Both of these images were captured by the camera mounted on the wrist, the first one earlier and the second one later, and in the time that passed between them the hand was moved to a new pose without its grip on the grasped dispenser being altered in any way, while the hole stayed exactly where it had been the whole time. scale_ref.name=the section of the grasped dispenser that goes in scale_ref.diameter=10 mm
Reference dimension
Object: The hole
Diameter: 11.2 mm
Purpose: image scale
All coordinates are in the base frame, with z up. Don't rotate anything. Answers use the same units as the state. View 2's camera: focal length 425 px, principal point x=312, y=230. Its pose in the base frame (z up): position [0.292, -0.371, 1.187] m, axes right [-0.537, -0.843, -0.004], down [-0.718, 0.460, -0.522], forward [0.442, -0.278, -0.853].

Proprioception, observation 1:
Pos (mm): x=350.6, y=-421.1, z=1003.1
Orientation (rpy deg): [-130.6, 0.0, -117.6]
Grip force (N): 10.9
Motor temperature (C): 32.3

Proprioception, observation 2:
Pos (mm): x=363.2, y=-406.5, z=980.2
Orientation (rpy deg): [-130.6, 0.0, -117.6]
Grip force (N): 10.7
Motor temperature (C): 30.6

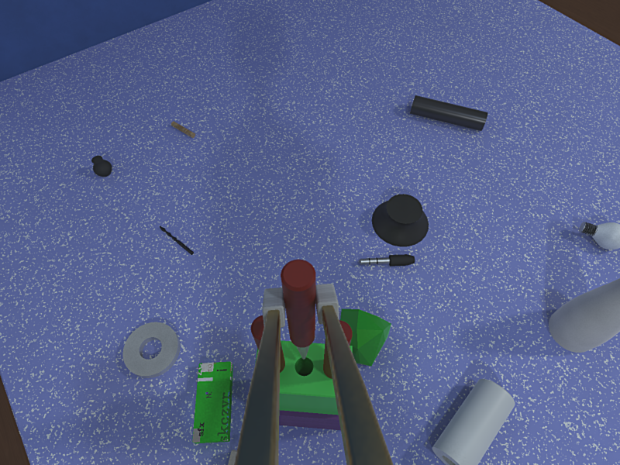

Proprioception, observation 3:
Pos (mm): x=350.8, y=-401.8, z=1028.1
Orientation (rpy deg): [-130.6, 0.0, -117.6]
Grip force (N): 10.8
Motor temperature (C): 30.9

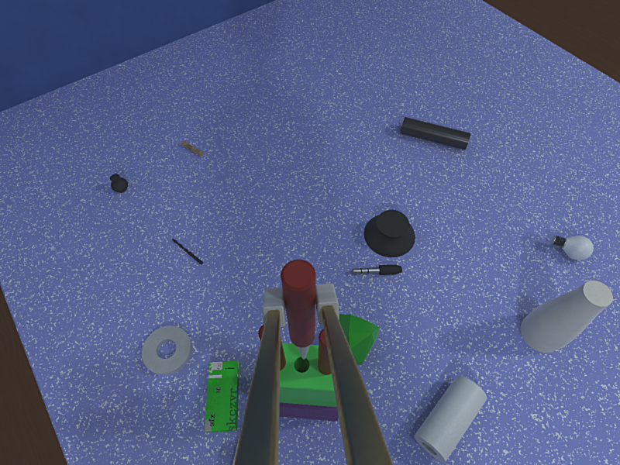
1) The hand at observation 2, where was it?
x=363.2, y=-406.5, z=980.2
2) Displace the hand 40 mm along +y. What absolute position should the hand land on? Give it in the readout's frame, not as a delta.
x=350.8, y=-361.8, z=1028.1
